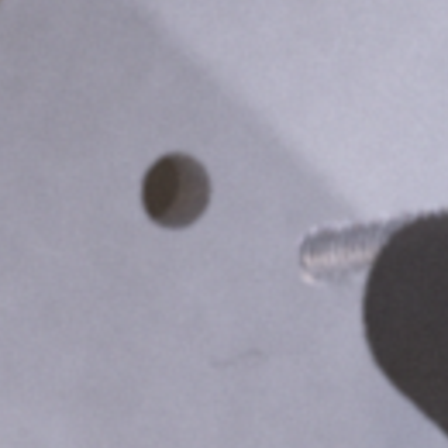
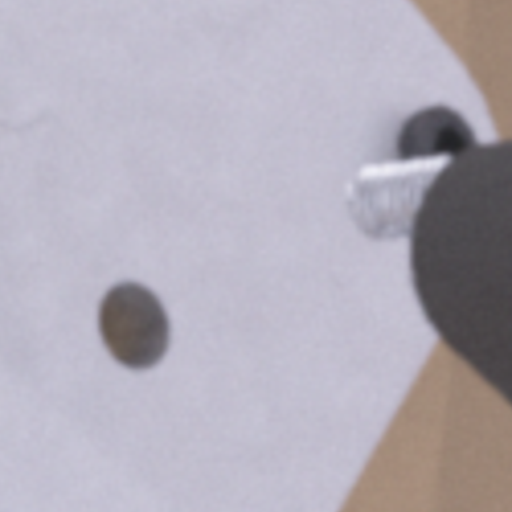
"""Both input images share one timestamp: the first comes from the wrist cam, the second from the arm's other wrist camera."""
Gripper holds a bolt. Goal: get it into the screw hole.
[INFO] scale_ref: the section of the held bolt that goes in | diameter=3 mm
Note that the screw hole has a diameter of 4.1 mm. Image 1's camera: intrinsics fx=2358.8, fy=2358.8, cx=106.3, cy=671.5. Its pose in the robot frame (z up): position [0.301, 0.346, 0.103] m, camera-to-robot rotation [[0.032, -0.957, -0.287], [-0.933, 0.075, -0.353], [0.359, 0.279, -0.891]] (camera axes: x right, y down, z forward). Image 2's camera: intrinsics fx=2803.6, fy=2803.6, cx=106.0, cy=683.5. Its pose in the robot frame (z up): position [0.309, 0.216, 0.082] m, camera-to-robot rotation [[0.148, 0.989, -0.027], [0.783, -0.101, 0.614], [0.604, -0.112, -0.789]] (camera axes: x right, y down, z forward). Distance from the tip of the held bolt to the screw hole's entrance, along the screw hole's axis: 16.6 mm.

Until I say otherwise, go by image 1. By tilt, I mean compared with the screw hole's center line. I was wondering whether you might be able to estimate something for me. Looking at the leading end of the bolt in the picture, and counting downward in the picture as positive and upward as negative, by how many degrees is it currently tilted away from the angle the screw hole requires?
+12°

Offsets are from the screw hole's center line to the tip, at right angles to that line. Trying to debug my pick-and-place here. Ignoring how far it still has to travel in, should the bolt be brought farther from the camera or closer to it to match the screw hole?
Closer

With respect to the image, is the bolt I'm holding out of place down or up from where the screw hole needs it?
down

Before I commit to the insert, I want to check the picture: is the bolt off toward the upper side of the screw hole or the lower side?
It's off toward the lower side in the picture.

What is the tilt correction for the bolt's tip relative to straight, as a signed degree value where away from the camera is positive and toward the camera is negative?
+6°

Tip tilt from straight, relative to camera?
6° toward the camera.
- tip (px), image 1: (318, 255)
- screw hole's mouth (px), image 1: (176, 191)
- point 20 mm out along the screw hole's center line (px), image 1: (344, 233)
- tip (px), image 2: (373, 203)
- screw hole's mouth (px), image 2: (134, 325)
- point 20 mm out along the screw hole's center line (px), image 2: (447, 217)
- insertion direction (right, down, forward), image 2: [-0.60, 0.11, 0.79]
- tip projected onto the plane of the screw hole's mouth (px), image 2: (121, 295)
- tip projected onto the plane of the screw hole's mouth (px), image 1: (182, 217)
